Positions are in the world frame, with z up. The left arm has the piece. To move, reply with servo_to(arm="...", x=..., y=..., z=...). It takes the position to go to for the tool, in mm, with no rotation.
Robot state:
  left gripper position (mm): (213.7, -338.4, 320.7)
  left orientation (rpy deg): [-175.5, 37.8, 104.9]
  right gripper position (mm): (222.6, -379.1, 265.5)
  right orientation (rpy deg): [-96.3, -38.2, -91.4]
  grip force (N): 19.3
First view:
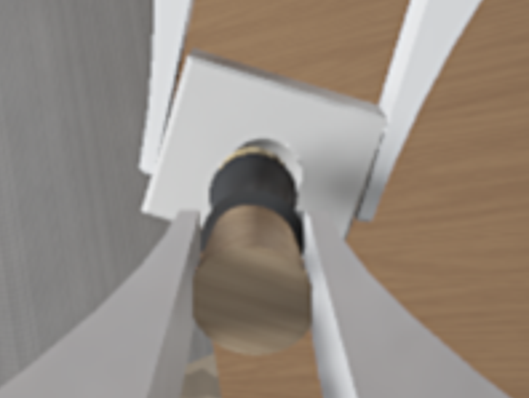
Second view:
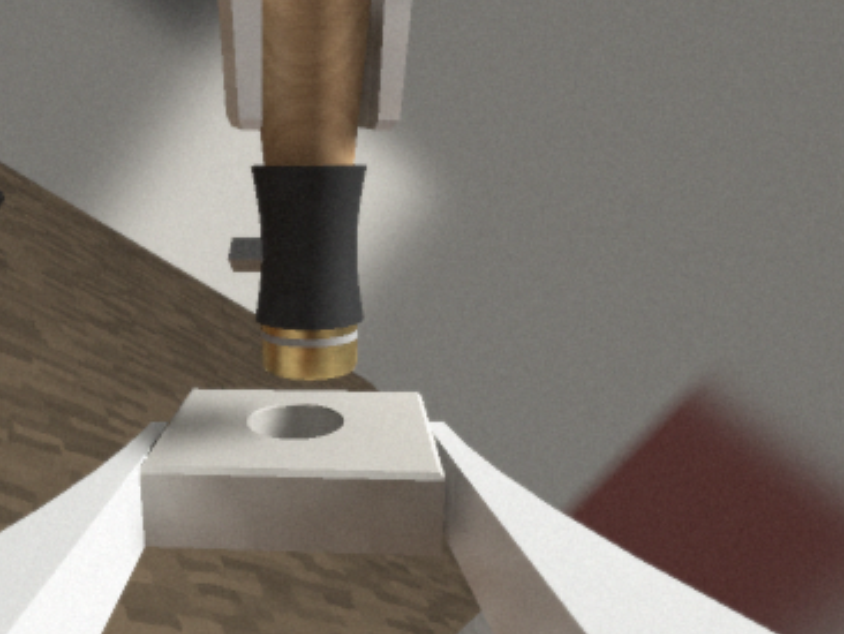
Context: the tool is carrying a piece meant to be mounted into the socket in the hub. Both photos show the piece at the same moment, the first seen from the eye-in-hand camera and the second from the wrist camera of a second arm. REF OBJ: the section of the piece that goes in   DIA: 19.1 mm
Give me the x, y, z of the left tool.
(213.7, -338.4, 320.7)

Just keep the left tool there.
servo_to(arm="left", x=213.7, y=-338.4, z=320.7)
